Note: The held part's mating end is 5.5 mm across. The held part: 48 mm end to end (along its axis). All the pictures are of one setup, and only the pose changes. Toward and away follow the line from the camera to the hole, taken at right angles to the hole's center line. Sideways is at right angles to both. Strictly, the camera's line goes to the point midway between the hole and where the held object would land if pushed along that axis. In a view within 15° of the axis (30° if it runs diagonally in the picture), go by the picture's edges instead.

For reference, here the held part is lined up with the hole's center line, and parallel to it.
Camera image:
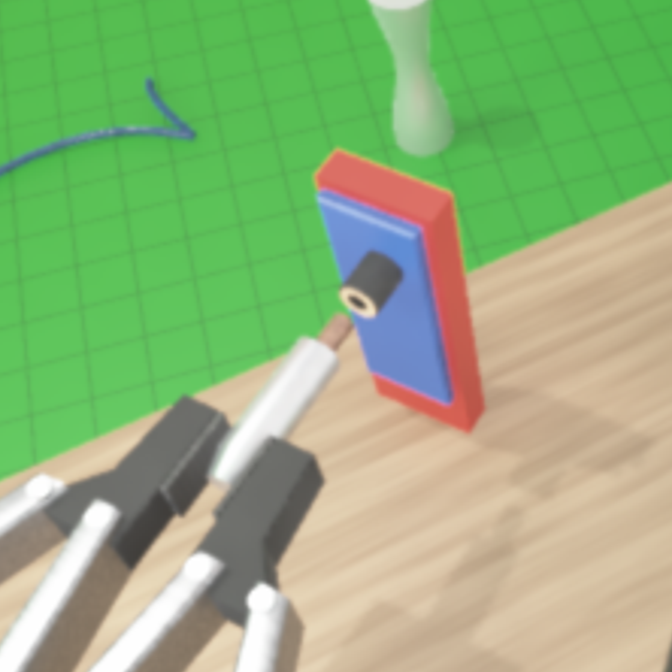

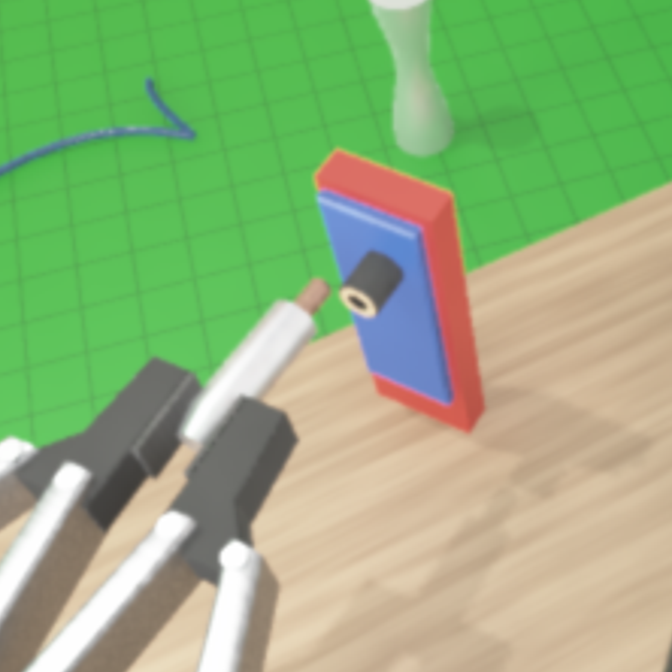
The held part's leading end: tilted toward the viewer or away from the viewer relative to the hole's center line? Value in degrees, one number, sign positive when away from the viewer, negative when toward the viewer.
0
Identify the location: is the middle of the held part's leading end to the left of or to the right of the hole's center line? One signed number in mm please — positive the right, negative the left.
-9
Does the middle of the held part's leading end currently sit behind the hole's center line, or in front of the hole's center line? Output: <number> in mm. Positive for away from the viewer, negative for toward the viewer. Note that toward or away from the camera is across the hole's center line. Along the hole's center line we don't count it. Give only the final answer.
-2

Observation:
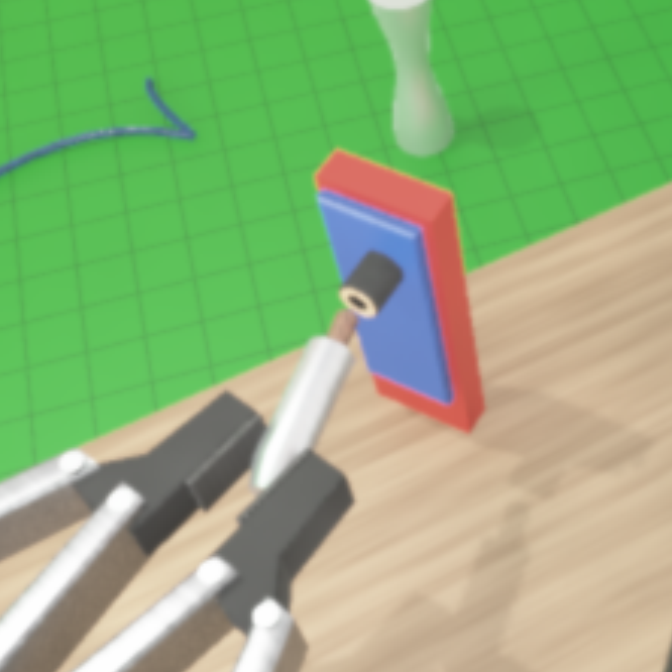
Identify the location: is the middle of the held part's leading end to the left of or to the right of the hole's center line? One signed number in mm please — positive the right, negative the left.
0
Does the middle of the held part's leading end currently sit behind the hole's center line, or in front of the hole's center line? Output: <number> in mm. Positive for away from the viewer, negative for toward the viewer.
0

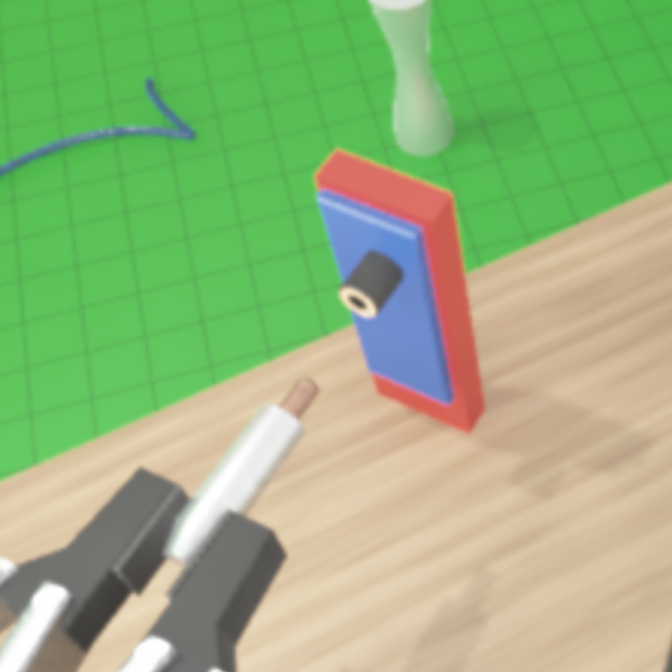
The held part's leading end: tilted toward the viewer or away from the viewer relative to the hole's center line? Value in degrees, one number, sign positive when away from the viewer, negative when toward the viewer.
0
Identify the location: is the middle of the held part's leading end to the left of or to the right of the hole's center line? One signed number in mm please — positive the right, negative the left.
+2

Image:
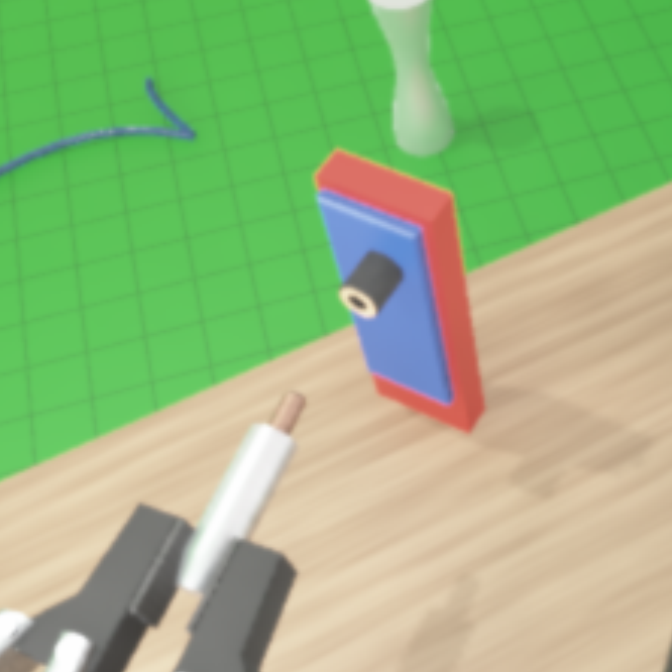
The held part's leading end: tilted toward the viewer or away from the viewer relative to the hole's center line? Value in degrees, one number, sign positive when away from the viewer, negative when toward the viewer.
-2
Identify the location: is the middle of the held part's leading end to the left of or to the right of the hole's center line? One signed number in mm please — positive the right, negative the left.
+1
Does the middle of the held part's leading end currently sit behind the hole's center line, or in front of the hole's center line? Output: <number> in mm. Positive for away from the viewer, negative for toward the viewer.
+3

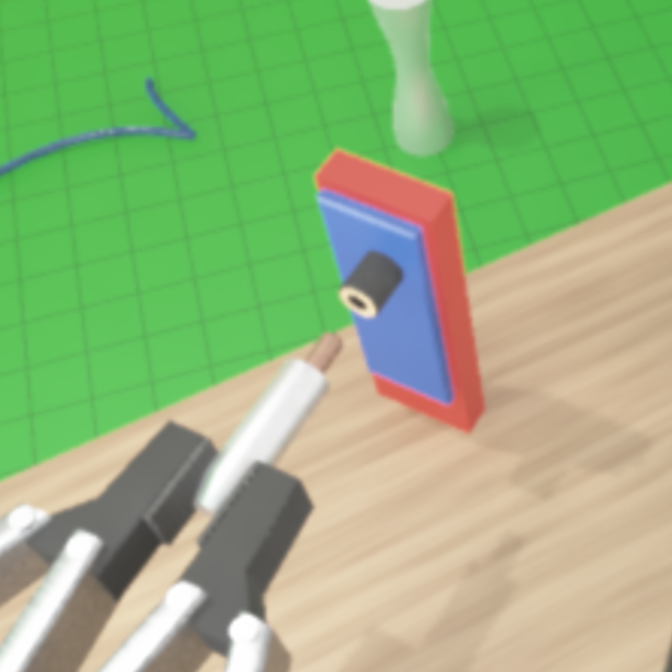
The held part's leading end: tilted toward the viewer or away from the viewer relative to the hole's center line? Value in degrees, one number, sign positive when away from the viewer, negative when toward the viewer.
-2
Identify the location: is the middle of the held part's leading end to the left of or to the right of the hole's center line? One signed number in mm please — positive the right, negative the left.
+1
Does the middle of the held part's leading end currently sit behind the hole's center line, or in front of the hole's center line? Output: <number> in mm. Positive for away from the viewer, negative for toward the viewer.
-3

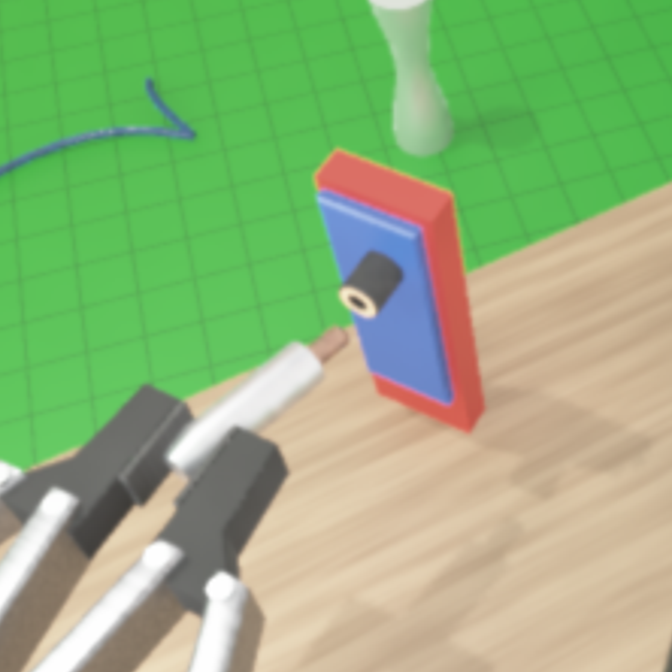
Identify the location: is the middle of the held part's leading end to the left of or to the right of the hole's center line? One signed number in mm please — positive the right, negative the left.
+1

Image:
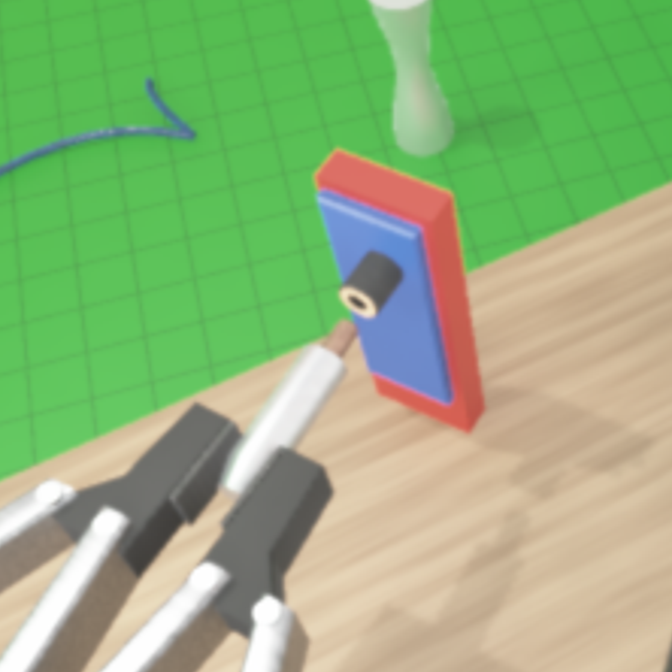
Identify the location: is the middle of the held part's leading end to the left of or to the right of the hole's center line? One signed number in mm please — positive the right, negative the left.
+2
